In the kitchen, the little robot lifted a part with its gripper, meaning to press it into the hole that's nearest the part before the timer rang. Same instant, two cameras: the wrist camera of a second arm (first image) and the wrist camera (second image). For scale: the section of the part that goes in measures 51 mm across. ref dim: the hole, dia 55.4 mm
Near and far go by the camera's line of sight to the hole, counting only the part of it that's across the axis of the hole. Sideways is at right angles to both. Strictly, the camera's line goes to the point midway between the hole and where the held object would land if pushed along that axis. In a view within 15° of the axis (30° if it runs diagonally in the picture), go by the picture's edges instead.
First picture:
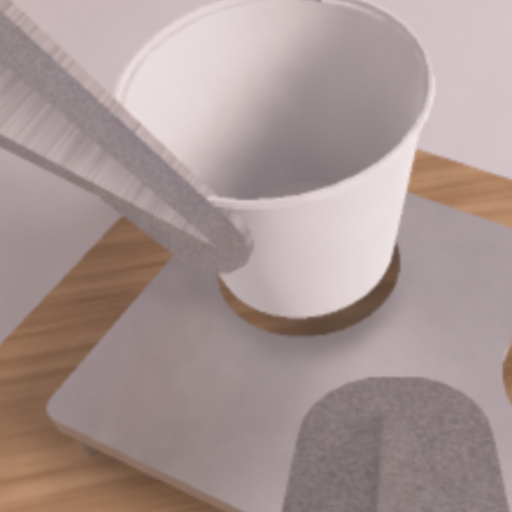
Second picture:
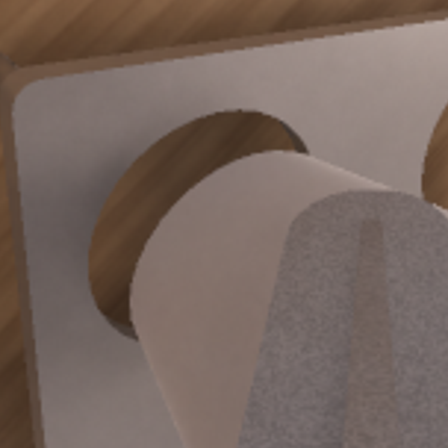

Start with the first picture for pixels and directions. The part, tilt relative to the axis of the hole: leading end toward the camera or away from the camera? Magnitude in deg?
2° away
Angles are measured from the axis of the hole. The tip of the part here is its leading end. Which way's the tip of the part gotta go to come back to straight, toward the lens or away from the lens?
Toward
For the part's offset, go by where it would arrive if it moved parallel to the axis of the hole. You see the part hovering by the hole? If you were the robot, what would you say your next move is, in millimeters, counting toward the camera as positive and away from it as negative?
-2 mm
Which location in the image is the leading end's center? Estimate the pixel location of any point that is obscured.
(305, 245)
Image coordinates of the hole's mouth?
(308, 262)
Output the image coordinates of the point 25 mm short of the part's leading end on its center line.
(293, 186)
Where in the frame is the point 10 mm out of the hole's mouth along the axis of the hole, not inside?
(305, 240)
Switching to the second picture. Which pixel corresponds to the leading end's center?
(246, 261)
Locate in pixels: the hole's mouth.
(214, 231)
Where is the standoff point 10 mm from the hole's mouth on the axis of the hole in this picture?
(241, 254)
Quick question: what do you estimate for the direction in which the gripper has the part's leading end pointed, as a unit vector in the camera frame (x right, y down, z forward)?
[-0.65, -0.45, 0.61]
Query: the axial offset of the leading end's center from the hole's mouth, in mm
10
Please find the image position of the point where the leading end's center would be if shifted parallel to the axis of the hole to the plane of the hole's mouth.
(219, 238)
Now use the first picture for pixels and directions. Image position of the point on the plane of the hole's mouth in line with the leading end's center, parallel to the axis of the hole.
(308, 268)
